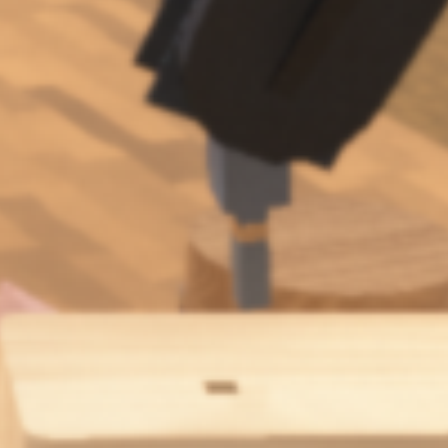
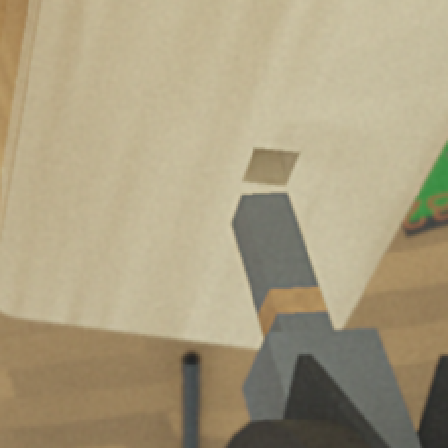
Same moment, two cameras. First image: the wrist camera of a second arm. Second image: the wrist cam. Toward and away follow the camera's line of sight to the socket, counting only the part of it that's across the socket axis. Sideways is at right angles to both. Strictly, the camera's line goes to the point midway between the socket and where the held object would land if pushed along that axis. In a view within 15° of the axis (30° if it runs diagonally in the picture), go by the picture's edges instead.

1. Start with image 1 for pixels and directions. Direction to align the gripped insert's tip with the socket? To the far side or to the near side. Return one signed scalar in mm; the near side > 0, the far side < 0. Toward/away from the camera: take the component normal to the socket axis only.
+3.8
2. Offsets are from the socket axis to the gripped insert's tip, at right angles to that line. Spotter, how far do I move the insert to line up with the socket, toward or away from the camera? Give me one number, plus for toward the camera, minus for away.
+3.8 mm
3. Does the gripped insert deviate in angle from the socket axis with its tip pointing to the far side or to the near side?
far side
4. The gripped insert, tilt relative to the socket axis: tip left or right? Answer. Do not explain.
right
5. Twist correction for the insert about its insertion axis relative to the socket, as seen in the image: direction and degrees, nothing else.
clockwise 4.7°
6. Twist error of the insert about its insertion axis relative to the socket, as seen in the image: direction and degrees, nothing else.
counterclockwise 4.7°
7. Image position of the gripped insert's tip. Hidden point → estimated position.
(251, 302)
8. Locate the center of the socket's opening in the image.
(221, 388)
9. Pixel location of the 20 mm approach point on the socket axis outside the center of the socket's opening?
(234, 229)
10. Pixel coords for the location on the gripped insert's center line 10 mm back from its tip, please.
(250, 229)
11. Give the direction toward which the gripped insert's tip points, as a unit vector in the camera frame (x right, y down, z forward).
[-0.03, 0.83, 0.56]
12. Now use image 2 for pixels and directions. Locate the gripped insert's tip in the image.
(258, 206)
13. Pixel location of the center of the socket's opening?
(270, 167)
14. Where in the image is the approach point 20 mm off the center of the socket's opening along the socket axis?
(302, 333)
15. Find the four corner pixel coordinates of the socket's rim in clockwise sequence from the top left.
(254, 147), (300, 152), (285, 186), (241, 181)
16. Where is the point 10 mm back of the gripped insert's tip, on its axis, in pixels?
(289, 307)
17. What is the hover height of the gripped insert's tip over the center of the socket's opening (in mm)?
9.7 mm
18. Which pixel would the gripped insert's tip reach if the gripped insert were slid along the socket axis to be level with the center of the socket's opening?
(245, 133)
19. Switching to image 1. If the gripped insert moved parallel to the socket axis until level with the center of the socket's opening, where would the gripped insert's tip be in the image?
(245, 377)
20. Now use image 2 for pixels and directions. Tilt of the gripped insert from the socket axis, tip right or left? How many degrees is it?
left, 5.6 deg
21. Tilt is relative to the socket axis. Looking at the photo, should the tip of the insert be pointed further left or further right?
It should be pointed further right.
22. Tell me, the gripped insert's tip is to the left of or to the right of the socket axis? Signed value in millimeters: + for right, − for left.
-1.5
